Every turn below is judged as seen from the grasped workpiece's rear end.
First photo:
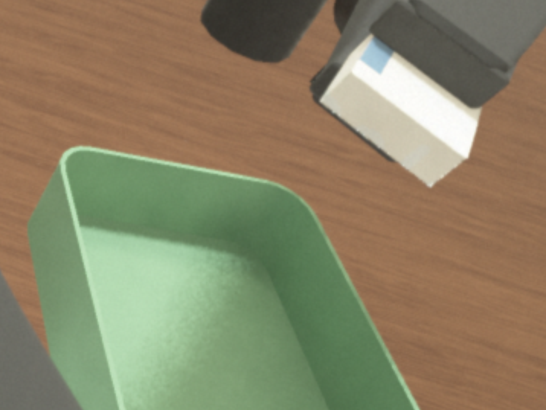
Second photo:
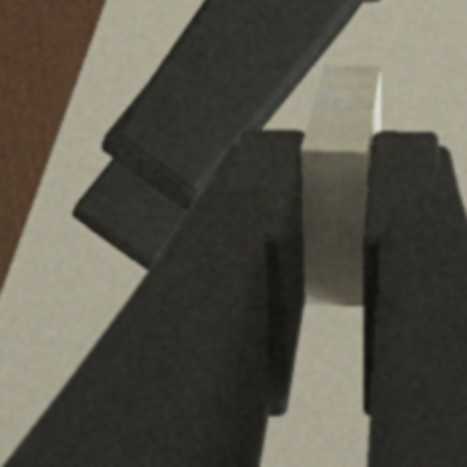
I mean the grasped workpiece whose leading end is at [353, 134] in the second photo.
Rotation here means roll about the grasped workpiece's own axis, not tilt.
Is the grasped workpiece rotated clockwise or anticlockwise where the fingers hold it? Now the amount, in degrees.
0°

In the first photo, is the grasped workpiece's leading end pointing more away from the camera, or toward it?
toward

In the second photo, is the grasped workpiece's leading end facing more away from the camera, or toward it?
away
